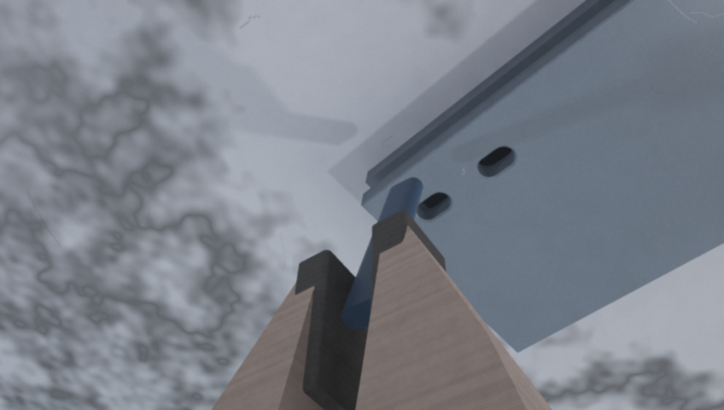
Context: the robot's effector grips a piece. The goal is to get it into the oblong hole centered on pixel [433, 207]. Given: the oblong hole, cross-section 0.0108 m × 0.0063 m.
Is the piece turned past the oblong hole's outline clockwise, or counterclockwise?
clockwise

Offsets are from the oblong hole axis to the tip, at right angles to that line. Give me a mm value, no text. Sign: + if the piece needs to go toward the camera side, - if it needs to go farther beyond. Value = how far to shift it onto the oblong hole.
-12.1

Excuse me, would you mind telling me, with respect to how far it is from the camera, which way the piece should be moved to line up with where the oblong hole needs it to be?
Farther from the camera

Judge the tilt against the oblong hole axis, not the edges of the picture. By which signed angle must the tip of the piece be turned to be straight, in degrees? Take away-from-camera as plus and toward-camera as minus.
-5.6°

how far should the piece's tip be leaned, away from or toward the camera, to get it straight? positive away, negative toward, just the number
-5.6°

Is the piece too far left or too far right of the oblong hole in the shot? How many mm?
Left, 7.5 mm

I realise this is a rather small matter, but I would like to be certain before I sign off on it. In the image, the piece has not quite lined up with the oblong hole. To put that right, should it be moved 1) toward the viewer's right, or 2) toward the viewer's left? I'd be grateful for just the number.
1

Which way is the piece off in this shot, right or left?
It's off to the left.

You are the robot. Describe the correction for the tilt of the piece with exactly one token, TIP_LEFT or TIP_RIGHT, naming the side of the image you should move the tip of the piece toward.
TIP_LEFT
